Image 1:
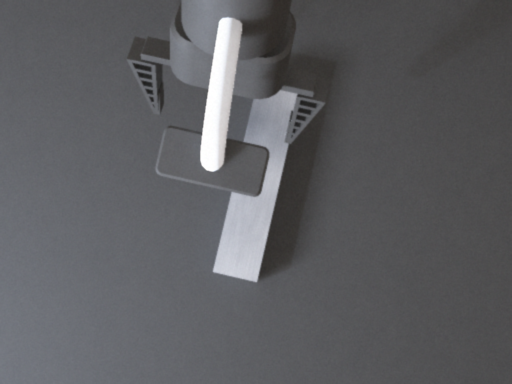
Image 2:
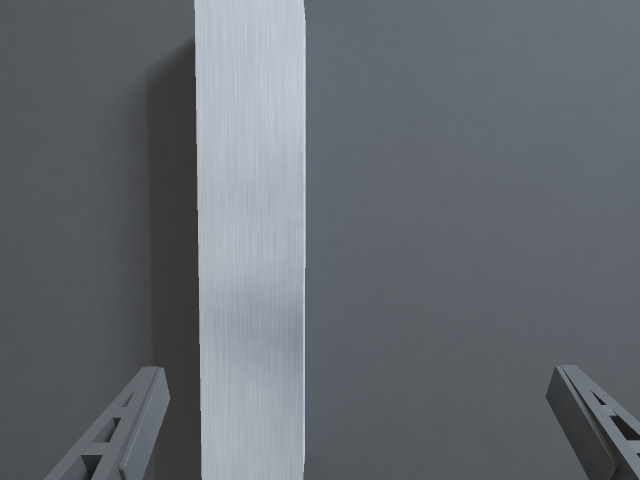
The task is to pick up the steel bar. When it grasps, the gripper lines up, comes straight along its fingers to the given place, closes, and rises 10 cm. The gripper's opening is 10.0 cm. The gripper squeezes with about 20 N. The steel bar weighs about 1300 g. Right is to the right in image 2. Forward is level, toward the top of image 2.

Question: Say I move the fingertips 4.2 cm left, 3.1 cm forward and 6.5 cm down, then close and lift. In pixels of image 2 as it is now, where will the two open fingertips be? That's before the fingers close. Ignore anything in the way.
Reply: [110, 243] and [365, 242]

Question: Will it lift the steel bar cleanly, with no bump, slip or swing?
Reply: Yes.

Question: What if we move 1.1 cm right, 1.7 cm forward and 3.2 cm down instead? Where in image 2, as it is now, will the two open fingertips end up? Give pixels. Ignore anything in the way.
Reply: [230, 295] and [538, 294]

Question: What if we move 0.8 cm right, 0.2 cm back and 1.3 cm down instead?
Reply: [208, 371] and [555, 370]
